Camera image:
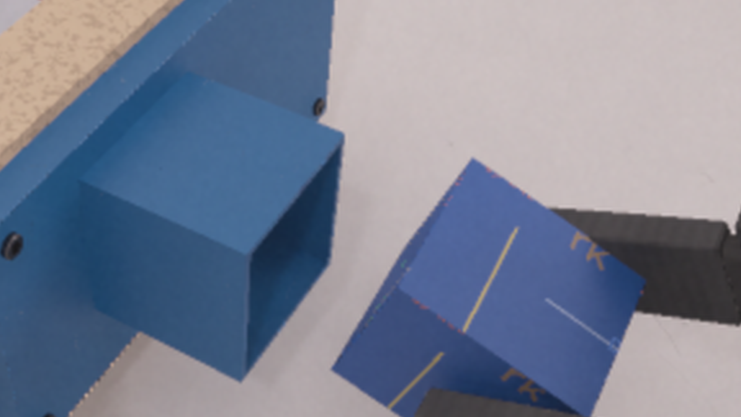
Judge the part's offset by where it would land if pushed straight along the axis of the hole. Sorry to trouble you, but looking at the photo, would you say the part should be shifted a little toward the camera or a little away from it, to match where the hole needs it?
away

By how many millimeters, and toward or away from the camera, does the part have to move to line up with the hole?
7.0 mm away from the camera.

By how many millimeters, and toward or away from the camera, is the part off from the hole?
7.0 mm toward the camera.

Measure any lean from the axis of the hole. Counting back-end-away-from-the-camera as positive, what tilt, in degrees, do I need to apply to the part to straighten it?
-16 degrees

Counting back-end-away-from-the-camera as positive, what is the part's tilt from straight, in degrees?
16 degrees

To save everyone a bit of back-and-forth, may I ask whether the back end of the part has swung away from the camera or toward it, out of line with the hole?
Away

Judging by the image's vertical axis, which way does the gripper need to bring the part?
Down

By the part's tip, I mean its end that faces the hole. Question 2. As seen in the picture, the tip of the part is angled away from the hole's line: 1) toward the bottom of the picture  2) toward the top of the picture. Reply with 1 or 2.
2

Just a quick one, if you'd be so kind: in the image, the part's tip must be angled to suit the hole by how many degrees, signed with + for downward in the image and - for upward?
+9°
